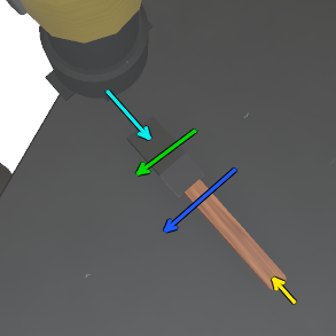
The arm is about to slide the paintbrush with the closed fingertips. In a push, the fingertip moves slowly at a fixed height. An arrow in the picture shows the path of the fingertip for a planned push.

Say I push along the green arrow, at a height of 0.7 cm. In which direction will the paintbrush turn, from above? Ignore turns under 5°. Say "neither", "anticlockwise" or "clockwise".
anticlockwise

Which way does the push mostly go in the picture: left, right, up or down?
left

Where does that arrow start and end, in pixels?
From (194, 130) to (138, 173)
